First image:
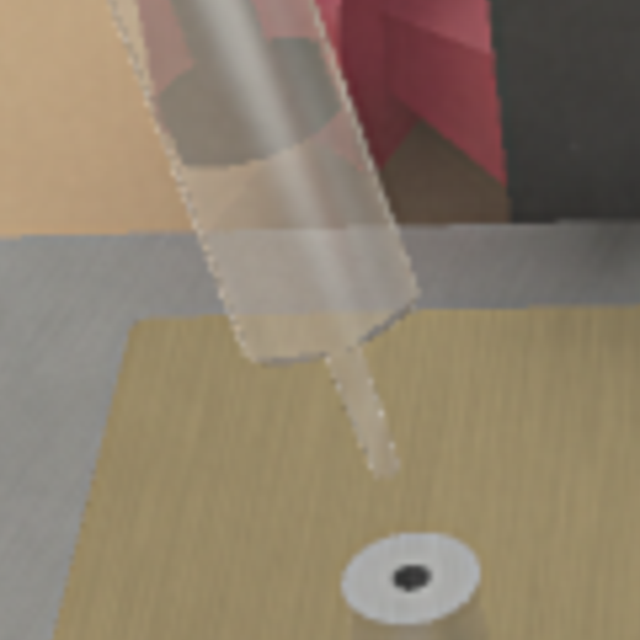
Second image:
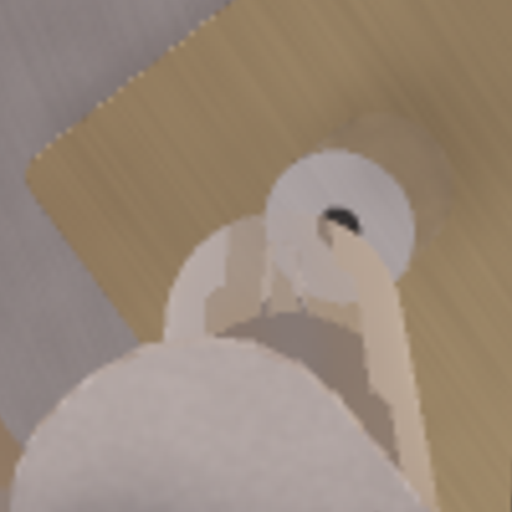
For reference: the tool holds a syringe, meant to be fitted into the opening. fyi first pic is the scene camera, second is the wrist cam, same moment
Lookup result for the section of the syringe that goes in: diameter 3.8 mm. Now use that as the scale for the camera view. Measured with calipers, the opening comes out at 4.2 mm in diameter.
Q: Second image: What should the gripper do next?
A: Swing the syringe's back end 18° to the left, pivoting on its leading end. Shift the syringe 1 mm to the right and 2 mm toward the bottom of the picture. Then guide it straight in.
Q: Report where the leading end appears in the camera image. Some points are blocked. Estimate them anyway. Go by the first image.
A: (387, 471)
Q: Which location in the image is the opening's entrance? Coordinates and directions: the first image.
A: (411, 577)
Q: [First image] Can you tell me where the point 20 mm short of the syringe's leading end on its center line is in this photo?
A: (323, 299)
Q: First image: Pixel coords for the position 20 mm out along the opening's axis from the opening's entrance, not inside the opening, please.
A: (391, 429)
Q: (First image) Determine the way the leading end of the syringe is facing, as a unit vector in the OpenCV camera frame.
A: [0.27, 0.87, 0.41]
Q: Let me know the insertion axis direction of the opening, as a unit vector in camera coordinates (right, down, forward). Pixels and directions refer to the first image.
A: [0.03, 0.80, 0.60]
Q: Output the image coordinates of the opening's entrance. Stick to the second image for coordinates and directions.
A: (338, 228)
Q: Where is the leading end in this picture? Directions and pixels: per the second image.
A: (281, 257)
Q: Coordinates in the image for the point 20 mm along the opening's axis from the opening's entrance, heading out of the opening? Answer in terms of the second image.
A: (272, 291)
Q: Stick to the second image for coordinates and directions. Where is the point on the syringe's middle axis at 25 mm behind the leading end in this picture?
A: (285, 357)
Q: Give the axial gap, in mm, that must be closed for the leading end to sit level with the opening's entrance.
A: 16 mm
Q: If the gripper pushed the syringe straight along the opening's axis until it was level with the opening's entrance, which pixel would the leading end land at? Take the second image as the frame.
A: (333, 209)
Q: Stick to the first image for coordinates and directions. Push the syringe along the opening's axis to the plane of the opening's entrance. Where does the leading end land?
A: (403, 588)
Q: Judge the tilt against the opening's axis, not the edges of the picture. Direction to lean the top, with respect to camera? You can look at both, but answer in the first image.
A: Toward the camera.
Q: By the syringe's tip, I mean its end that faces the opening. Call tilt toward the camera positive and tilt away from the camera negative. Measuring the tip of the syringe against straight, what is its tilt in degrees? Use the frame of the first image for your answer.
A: +14°
